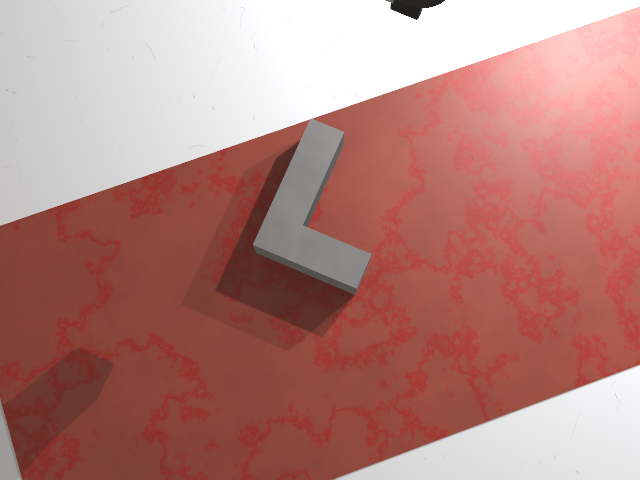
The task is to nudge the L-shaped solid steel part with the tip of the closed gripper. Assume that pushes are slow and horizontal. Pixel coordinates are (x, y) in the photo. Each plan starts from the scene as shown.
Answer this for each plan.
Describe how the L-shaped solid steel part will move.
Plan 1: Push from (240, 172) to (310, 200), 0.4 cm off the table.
It slides, and turns clockwise by about 15° (seen from above).
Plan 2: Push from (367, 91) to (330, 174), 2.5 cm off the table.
It slides along with almost no turn.
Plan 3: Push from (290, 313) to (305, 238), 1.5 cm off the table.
It slides along with almost no turn.
